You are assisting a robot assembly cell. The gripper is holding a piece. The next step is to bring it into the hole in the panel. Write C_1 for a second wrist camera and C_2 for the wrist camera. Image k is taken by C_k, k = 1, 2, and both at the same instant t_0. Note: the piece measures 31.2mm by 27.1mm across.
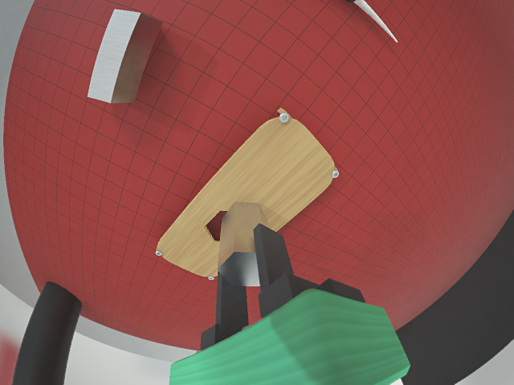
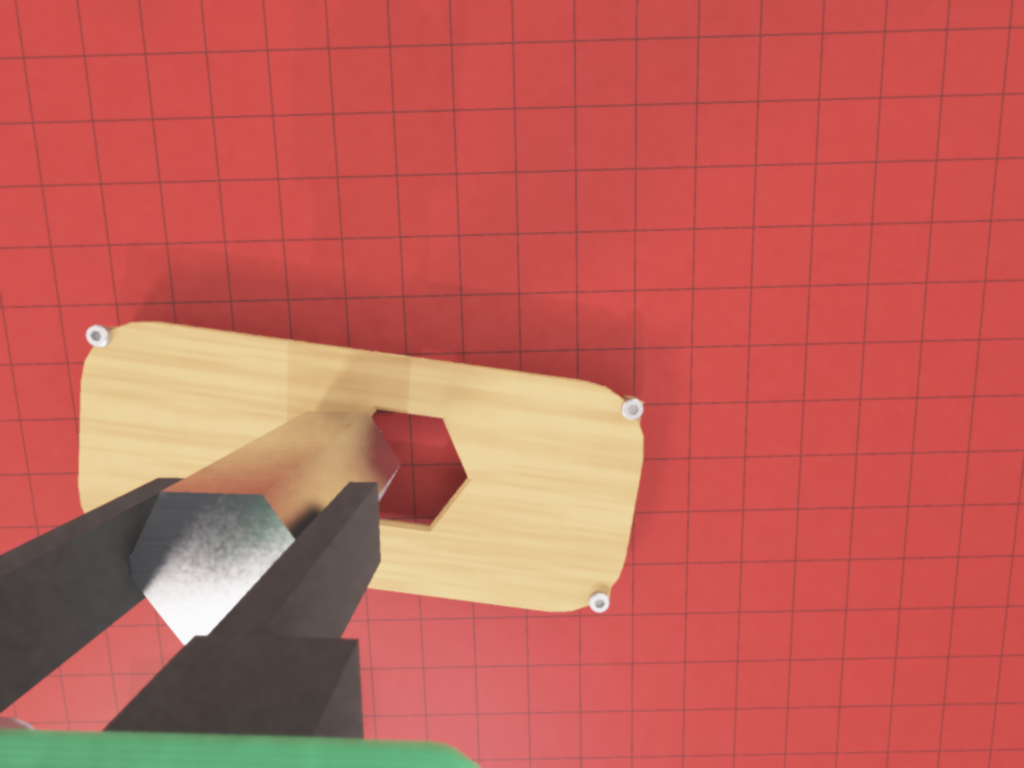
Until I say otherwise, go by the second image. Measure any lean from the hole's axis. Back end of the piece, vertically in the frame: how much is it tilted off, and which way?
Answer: 5°, down
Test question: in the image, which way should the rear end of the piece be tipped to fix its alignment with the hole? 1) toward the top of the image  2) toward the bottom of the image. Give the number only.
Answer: 1
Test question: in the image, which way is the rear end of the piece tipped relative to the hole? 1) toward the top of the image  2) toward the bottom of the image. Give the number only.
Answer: 2
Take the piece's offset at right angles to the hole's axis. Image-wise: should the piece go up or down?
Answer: Down
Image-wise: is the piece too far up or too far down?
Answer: Too far up
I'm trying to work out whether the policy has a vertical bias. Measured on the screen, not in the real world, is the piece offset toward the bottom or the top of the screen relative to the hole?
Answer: Top
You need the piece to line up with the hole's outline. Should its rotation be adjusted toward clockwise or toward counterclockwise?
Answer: It should be adjusted toward clockwise.
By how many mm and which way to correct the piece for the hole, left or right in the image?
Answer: 15.1 mm right
